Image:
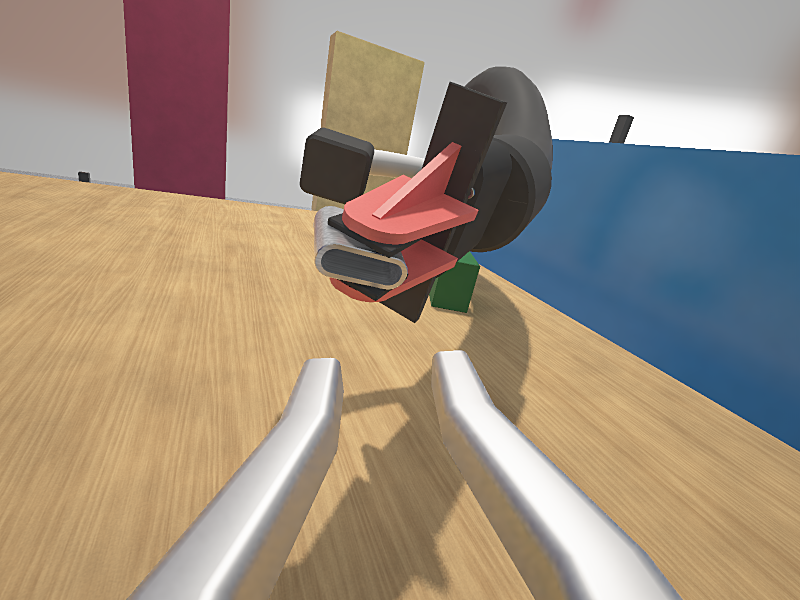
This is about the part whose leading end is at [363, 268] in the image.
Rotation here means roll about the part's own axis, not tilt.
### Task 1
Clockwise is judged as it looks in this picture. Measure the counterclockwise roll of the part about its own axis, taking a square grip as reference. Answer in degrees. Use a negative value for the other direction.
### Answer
-6
